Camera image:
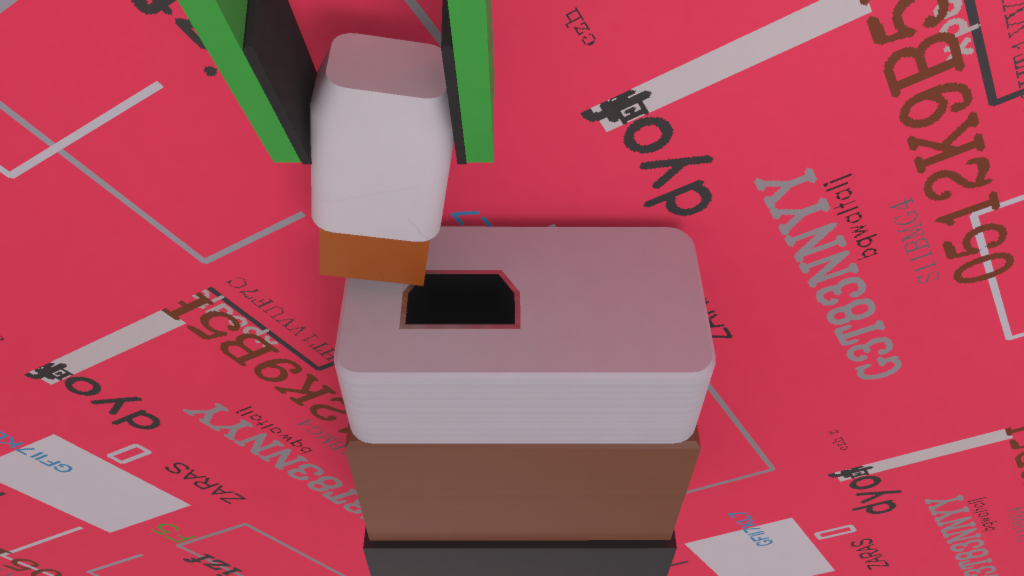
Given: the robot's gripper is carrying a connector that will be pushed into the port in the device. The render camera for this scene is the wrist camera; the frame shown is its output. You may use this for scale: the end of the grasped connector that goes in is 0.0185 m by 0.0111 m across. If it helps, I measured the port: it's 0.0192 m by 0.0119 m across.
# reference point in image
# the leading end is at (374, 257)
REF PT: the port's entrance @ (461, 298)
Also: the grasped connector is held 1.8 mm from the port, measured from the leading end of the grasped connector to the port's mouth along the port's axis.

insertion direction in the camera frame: [-0.01, 0.65, 0.76]
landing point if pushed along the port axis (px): (375, 264)
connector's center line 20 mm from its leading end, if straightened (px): (361, 176)

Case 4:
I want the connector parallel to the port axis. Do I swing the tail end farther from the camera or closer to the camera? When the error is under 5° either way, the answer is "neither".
neither

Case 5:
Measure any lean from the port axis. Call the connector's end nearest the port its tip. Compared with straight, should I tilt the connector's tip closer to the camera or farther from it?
Closer to the camera.

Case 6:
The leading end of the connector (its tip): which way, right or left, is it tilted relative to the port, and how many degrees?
Left, 9°

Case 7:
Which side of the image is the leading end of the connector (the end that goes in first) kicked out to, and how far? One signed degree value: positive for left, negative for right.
9°

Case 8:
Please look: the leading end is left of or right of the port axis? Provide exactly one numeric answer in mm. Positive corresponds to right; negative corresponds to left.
-15

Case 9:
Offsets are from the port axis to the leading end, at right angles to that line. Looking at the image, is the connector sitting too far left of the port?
Yes

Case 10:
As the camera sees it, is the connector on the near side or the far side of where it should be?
the far side

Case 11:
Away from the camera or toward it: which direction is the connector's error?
Away from the camera.

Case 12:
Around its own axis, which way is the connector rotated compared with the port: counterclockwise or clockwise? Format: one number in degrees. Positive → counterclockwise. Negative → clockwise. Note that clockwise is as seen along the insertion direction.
0
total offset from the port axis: 18 mm
